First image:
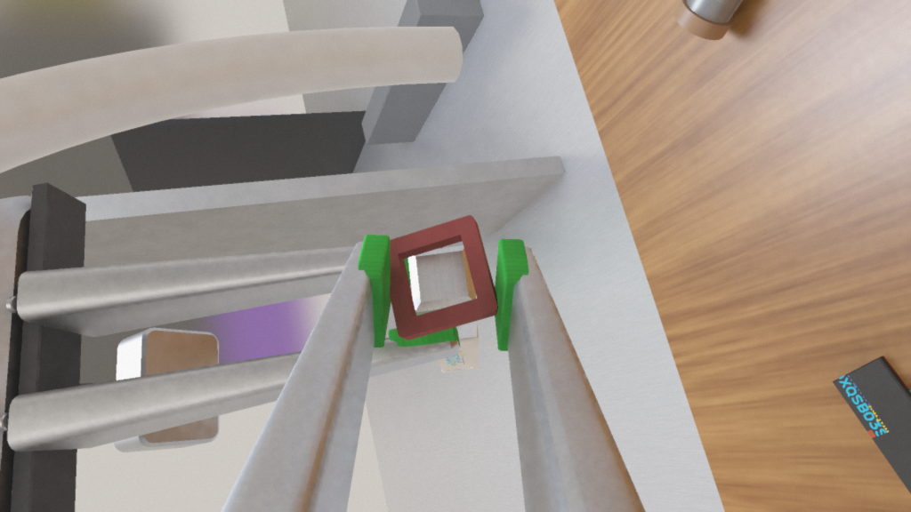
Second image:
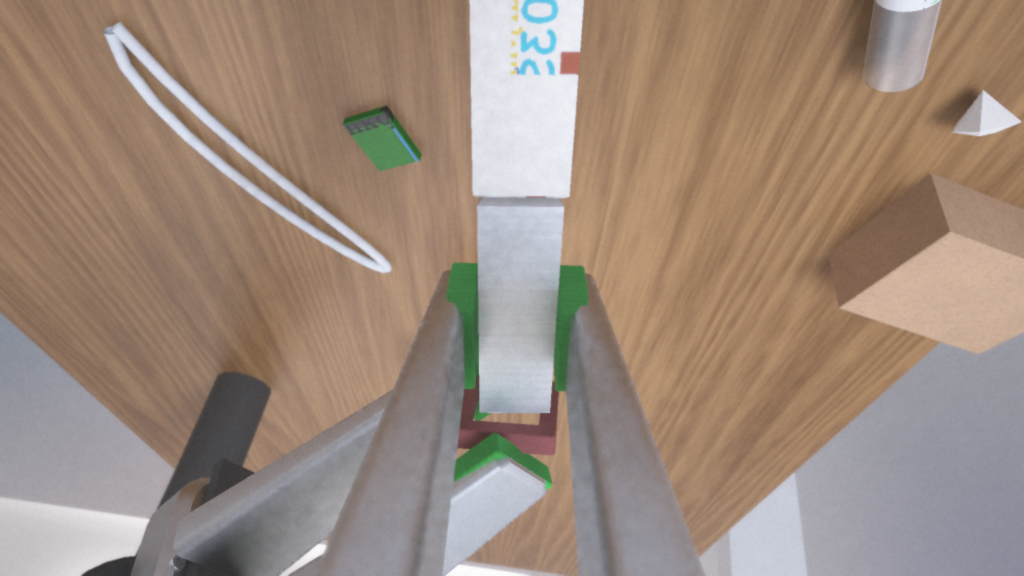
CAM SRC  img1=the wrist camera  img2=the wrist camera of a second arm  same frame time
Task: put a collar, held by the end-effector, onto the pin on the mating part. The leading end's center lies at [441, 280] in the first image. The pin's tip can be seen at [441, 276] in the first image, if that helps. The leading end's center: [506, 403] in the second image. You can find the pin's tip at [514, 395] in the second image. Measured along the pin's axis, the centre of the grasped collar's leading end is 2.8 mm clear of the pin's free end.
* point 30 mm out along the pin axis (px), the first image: [433, 239]
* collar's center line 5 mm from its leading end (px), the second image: [506, 420]
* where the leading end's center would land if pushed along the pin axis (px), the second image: [507, 395]
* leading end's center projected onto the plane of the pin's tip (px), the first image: [442, 282]
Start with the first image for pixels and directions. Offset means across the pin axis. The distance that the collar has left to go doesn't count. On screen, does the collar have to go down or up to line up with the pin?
Up
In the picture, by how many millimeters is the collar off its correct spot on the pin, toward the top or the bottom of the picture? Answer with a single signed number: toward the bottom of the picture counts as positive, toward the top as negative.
+1.8 mm
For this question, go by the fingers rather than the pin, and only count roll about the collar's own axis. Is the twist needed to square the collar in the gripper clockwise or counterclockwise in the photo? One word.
clockwise
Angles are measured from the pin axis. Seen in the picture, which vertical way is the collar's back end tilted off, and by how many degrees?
Down, 2°
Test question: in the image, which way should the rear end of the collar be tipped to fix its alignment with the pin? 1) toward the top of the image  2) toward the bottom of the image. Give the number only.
1
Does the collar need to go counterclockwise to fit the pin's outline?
No
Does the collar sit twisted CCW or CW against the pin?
It sits twisted 6° CCW.
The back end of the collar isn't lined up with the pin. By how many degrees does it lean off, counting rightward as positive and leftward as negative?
-11°
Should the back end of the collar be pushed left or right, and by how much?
Right, 11°
